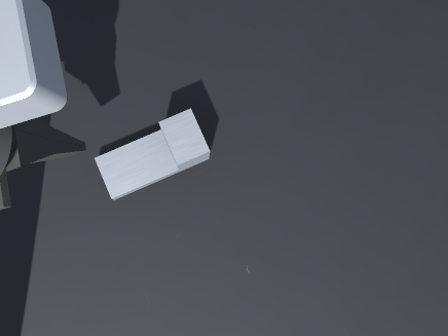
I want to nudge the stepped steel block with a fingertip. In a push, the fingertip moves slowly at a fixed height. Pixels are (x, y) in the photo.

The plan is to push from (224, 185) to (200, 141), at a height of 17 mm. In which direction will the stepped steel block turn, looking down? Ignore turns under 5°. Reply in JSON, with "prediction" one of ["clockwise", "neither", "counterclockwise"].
{"prediction": "counterclockwise"}
